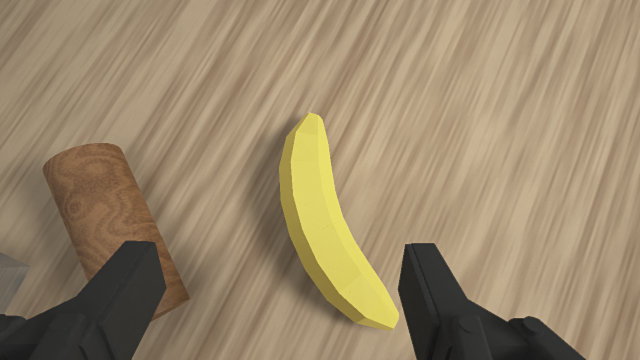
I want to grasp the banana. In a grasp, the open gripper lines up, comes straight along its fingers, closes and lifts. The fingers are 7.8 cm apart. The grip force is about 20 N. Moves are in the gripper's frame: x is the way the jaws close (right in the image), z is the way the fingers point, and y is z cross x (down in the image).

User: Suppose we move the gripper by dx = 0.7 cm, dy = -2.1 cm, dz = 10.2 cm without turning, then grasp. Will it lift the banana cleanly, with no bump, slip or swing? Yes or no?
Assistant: No

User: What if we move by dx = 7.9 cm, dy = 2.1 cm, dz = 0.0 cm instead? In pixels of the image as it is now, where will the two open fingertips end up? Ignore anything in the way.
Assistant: [397, 311] and [612, 312]

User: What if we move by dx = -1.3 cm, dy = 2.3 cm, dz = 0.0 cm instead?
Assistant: [136, 314] and [355, 315]

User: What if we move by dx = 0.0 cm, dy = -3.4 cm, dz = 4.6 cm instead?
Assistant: [189, 119] and [387, 122]

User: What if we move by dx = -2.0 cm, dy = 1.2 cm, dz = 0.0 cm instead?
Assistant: [108, 290] and [338, 292]
